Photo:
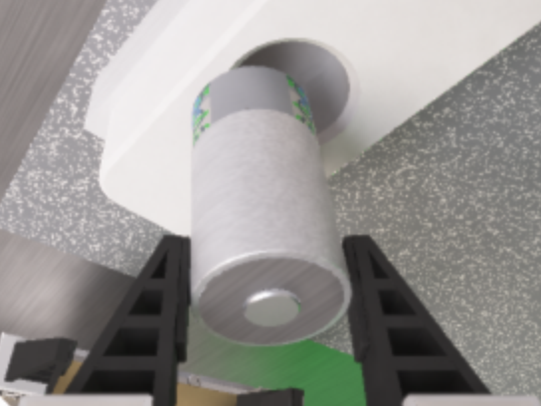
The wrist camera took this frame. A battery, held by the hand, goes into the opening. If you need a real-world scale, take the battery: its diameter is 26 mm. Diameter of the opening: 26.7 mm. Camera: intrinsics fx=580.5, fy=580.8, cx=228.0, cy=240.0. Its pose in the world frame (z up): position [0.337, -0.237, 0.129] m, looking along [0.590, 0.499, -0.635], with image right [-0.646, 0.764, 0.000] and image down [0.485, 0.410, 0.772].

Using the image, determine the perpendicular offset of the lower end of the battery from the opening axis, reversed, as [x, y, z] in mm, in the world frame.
[-7.5, 4.6, 0.0]
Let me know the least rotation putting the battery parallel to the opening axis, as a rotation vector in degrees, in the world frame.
[0, 4, 0]
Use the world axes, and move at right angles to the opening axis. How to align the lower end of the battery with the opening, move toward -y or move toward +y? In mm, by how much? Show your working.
Move to the right ≈ 8.6 mm, along [-0.73, 0.69, 0.00]
Move further from the camera ≈ -1.8 mm, along [0.69, 0.73, 0.00]
y: 8.6 × 0.69 + -1.8 × 0.73 = 4.6 mm
So: +y, 4.6 mm
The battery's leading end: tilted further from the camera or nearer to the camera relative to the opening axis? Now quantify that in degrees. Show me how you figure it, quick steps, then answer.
If it were straight, the battery would be seen about 39° from end-on
It's seen about 36° from end-on
Its tail end leans 39 - 36 = 3° nearer to the camera, so its leading end points further from the camera
So: Further, 3°
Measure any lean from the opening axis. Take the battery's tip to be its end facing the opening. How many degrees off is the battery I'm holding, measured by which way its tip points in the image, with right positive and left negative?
-3°
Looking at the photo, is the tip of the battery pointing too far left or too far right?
It's pointing too far left.
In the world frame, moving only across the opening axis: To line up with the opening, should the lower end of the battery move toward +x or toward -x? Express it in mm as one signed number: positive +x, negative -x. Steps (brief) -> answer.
Move to the right ≈ 8.6 mm, along [-0.73, 0.69, 0.00]
Move further from the camera ≈ -1.8 mm, along [0.69, 0.73, 0.00]
x: 8.6 × -0.73 + -1.8 × 0.69 = -7.5 mm
So: -7.5
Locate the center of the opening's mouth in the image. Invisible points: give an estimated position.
(289, 101)
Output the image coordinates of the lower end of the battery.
(250, 118)
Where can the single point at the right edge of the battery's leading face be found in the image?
(309, 111)
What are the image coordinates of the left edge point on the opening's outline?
(228, 106)
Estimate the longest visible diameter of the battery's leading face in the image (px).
119 px
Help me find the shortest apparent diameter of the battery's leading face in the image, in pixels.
98 px
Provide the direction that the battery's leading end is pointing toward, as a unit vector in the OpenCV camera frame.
[-0.04, -0.74, 0.67]
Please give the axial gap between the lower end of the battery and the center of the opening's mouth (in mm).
2.3 mm
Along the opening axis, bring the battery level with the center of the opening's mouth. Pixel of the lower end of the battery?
(250, 111)
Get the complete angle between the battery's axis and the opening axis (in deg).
4°
